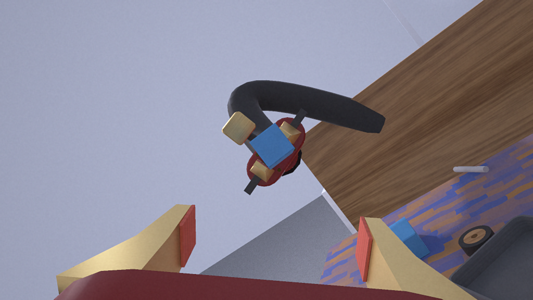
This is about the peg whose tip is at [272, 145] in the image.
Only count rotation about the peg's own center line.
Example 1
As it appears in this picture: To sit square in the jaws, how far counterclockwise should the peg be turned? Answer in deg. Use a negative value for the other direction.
17.2
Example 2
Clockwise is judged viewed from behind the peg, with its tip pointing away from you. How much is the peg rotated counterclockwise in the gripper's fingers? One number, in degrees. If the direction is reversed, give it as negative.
17.2
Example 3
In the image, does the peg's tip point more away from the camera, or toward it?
toward
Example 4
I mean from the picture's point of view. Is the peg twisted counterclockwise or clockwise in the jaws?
clockwise
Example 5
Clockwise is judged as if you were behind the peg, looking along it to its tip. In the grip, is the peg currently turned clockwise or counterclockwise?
counterclockwise
